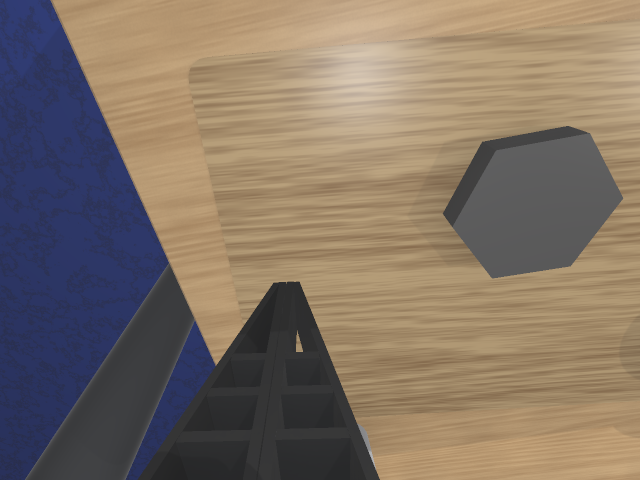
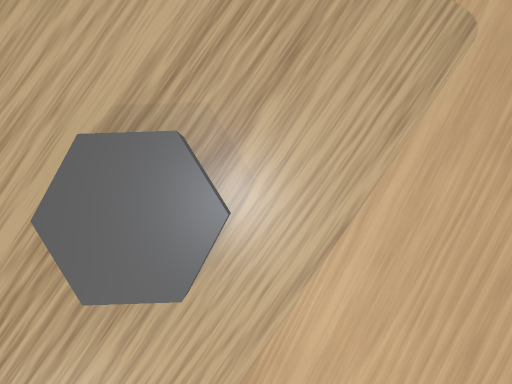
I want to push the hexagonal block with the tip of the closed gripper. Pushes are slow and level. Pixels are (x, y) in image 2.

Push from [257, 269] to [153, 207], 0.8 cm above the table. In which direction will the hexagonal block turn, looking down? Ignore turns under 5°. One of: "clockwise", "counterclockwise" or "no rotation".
counterclockwise
